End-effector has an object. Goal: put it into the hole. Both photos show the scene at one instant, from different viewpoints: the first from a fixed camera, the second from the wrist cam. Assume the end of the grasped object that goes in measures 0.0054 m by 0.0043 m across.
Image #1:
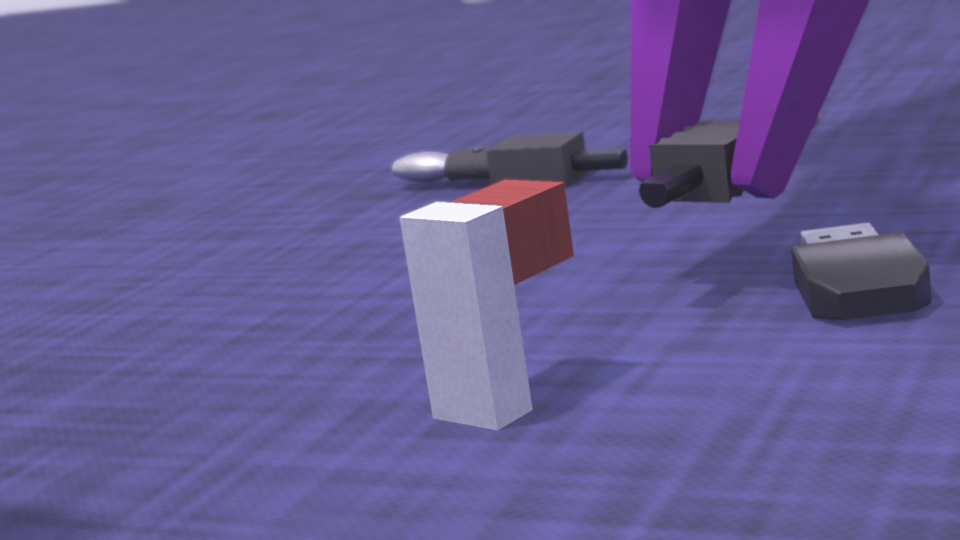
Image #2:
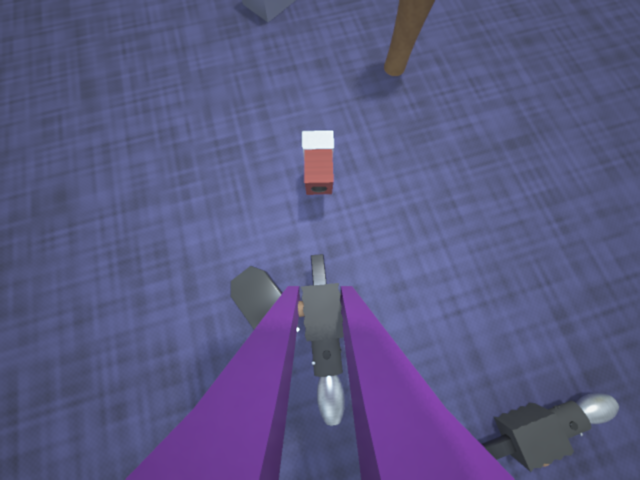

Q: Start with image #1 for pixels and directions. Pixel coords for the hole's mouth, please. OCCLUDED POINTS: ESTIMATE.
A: [539, 217]
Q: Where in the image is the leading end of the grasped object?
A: [652, 192]
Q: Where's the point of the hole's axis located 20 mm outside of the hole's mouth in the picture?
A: [617, 182]
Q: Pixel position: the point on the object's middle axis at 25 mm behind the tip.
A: [725, 153]
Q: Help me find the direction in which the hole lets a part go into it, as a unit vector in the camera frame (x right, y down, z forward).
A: [-0.64, 0.30, -0.71]
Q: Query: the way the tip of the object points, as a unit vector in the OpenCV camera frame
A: [-0.59, 0.30, -0.75]
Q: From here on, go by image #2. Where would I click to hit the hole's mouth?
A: [319, 188]
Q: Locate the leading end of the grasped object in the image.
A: [317, 255]
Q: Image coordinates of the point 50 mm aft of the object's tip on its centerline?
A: [330, 395]
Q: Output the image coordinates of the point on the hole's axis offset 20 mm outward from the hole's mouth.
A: [320, 235]
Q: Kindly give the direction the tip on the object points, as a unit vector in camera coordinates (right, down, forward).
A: [-0.10, -0.97, 0.23]
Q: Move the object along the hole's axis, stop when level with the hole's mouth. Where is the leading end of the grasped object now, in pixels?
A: [315, 192]
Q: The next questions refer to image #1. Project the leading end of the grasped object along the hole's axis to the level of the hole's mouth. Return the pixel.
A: [550, 240]
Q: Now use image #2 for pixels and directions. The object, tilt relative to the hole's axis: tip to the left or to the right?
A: Left
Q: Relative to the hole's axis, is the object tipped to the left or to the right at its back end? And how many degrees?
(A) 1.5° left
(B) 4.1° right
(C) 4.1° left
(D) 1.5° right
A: B
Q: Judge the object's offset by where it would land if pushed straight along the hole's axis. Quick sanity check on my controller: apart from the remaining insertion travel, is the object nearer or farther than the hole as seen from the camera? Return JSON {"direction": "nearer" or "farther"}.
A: {"direction": "farther"}
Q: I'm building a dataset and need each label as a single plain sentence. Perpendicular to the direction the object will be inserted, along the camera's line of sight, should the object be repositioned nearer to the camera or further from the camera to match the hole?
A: It should be repositioned nearer to the camera.
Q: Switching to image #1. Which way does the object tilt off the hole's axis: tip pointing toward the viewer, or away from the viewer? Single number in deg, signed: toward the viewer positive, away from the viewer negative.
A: 3.8
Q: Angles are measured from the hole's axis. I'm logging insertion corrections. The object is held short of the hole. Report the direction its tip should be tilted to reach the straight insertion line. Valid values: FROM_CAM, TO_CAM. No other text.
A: FROM_CAM
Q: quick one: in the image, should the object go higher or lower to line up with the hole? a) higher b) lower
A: a
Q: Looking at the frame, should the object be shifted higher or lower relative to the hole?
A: Higher
